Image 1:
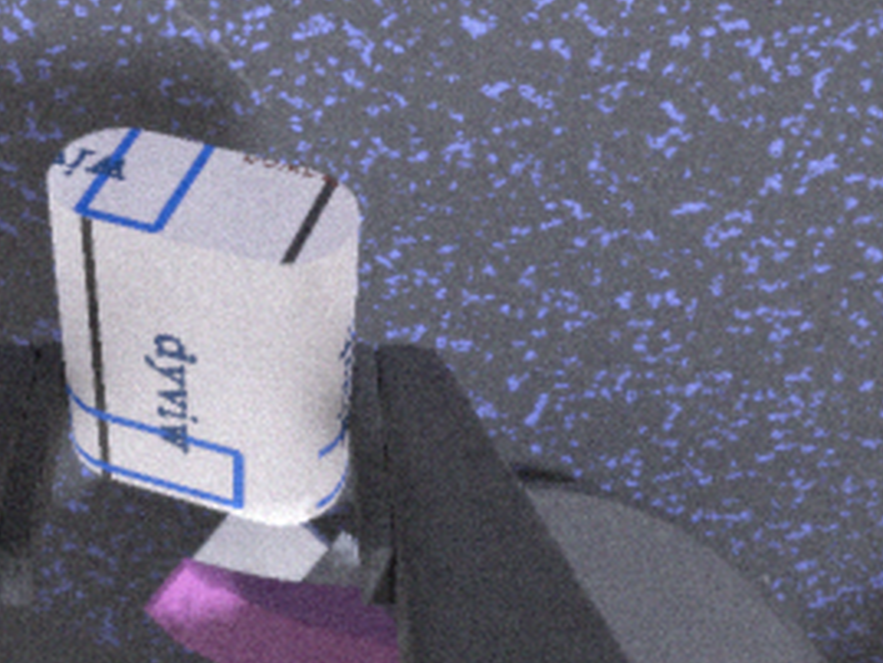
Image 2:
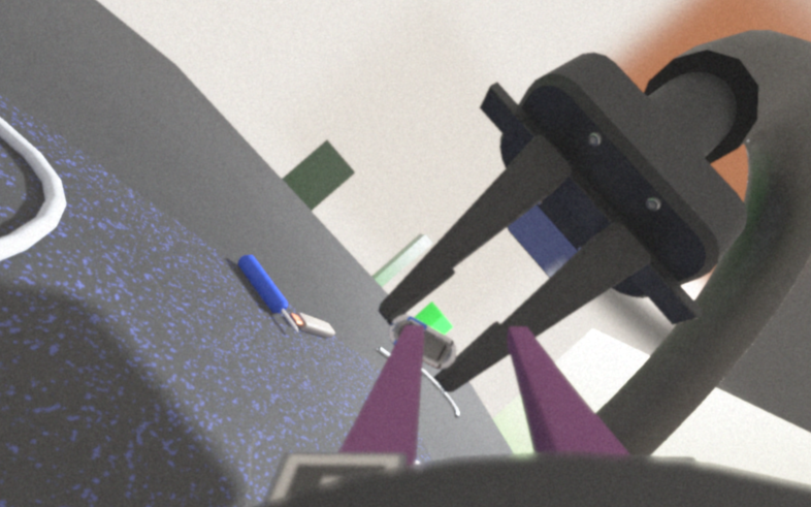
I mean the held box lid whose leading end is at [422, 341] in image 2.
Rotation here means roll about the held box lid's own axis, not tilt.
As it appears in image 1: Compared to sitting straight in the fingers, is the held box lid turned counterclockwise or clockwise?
Clockwise
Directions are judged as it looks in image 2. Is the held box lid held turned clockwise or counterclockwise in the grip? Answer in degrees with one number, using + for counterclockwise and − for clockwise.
+21
